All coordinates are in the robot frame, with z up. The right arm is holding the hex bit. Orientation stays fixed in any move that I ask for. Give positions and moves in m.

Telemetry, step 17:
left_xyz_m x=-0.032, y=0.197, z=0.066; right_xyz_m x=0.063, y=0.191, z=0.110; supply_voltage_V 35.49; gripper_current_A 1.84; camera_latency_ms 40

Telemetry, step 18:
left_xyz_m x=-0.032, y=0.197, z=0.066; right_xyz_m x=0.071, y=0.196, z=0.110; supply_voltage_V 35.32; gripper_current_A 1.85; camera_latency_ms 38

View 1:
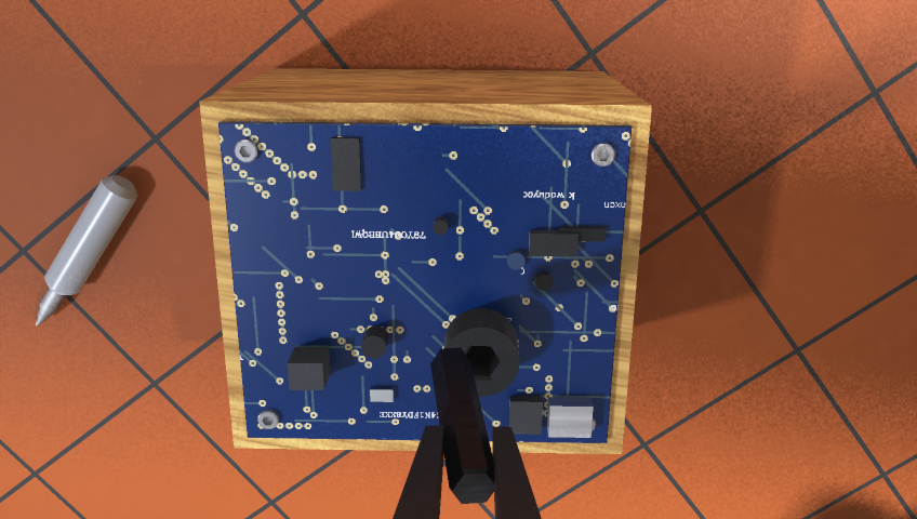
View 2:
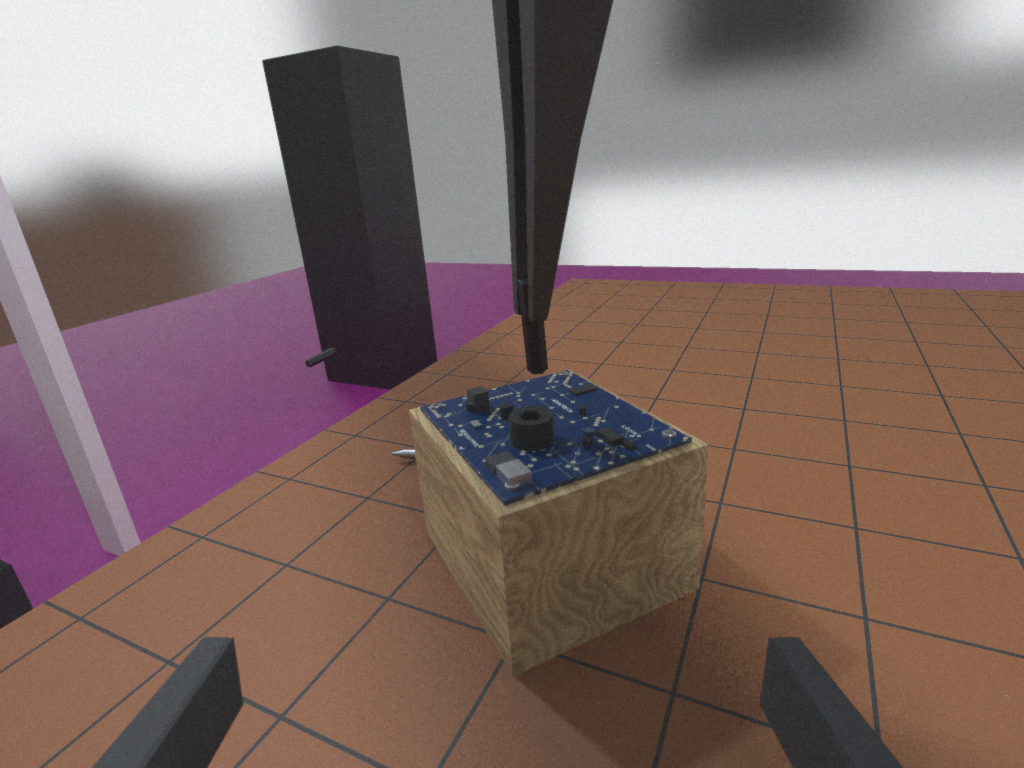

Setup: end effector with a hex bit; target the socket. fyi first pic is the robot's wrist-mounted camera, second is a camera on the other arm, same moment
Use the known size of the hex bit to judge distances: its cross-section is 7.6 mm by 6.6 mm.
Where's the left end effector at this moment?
x=-0.032, y=0.197, z=0.066

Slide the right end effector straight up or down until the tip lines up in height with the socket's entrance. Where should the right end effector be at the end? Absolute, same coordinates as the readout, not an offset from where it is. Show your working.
Now at x=0.071, y=0.196, z=0.110
Move by x=0.000, y=0.000, z=-0.014
x: 0.071 + 0.000 = 0.071
y: 0.196 + 0.000 = 0.196
z: 0.110 - 0.014 = 0.096
Answer: x=0.071, y=0.196, z=0.096

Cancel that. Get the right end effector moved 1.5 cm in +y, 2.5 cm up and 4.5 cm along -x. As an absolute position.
x=0.026, y=0.211, z=0.135
